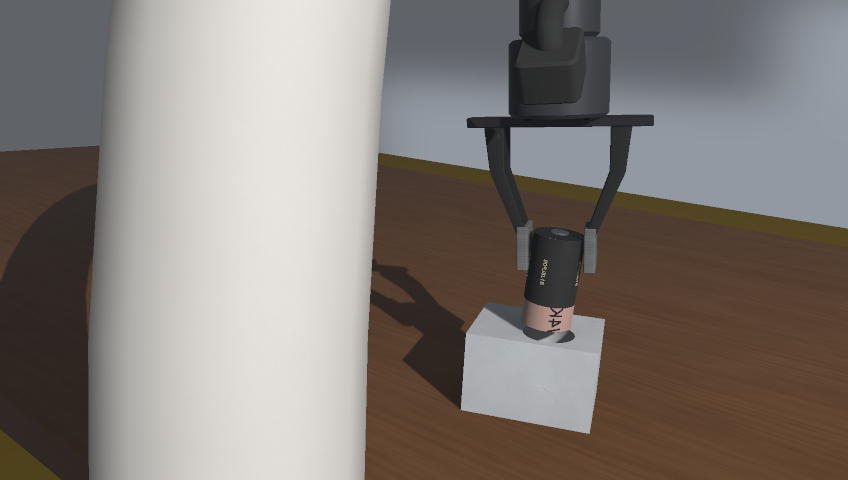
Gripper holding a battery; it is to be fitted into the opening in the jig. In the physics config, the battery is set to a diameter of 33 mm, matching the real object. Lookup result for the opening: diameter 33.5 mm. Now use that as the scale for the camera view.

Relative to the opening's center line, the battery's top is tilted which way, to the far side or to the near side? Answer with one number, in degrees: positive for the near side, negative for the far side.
1
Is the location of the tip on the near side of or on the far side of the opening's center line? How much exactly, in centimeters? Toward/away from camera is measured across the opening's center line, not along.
Far side, 0.60 cm
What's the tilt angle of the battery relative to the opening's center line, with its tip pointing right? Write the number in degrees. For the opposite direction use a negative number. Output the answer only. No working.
-3
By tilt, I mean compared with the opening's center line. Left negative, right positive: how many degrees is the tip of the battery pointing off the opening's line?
-3°
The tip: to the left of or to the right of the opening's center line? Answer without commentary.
Left
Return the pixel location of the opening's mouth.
(548, 333)
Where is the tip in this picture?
(545, 322)
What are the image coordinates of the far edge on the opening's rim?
(549, 324)
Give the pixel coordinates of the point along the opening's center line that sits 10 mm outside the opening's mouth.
(550, 318)
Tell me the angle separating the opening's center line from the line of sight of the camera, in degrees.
70°
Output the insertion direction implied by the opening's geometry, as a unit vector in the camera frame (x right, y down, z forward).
[-0.05, 0.97, 0.24]
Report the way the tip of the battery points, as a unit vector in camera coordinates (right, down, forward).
[-0.11, 0.96, 0.26]
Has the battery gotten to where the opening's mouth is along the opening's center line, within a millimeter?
No
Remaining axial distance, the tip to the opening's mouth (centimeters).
0.47 cm
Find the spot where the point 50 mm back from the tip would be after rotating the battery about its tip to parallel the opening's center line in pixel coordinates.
(552, 249)
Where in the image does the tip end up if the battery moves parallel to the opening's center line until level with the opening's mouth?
(544, 329)
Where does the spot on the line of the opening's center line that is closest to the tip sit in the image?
(549, 326)
